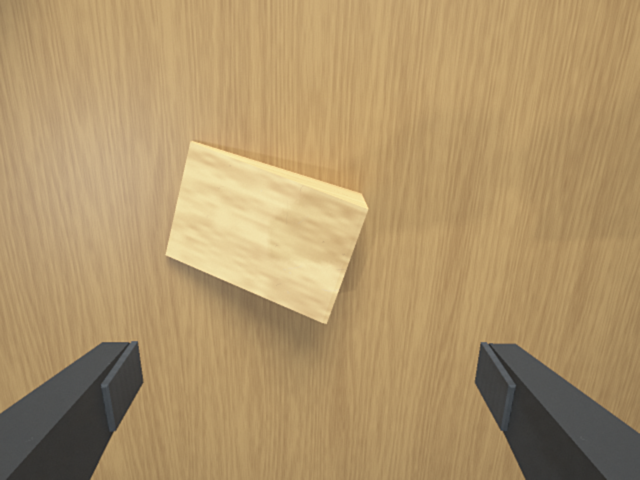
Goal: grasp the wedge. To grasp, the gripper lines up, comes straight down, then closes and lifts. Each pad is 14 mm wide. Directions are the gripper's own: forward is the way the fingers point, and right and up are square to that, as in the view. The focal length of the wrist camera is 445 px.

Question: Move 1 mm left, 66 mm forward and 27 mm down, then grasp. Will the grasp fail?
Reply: Yes.

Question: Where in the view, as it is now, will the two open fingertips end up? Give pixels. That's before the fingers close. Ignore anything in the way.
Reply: (201, 326) and (415, 326)

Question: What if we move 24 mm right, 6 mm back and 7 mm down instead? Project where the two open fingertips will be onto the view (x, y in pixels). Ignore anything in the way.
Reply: (224, 396) and (566, 396)

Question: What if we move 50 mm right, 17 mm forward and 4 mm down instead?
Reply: (318, 340) and (609, 341)

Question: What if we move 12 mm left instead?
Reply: (97, 361) and (434, 361)
